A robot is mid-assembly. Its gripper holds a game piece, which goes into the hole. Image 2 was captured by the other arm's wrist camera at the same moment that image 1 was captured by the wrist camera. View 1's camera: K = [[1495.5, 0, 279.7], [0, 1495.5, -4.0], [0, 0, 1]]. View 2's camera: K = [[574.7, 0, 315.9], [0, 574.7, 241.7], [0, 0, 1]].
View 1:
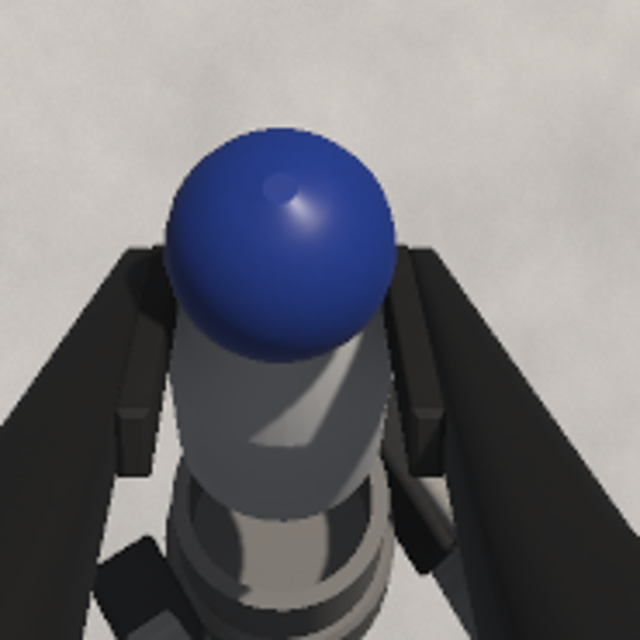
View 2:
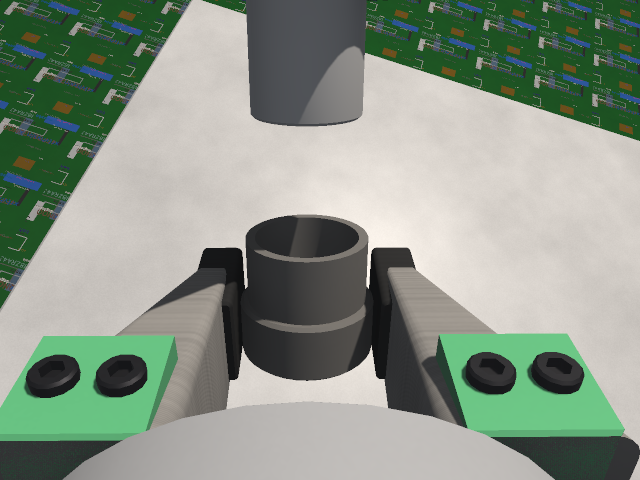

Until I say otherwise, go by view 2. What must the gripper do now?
It's lined up and straight, so slide it straight in.

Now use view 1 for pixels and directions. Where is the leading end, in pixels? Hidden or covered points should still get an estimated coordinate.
(280,419)

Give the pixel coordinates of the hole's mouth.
(280,495)

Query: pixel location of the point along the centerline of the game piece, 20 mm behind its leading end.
(280,333)

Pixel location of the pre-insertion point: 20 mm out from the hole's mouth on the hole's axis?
(280,429)

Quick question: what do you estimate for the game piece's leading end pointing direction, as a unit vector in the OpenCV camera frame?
[0.00, 0.59, 0.81]

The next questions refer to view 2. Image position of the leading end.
(306,115)

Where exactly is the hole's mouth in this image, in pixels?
(306,236)

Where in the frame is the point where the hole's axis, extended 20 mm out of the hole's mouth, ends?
(306,131)

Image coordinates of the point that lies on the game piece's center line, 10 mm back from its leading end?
(306,55)

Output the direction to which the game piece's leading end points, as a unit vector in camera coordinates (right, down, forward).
[0.00, 0.92, 0.40]

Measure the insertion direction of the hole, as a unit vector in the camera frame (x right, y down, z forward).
[0.00, 0.92, 0.40]

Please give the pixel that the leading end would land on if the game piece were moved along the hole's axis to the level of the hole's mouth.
(306,236)

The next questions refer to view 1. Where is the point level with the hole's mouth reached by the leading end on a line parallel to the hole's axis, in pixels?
(280,495)
